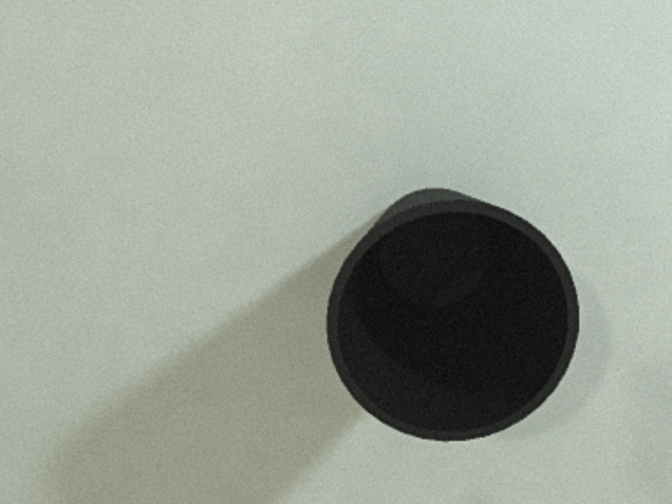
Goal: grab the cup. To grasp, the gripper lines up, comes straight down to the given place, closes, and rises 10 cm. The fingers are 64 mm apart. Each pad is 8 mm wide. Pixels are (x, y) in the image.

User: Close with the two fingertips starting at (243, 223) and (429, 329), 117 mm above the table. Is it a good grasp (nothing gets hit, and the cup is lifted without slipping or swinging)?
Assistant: No
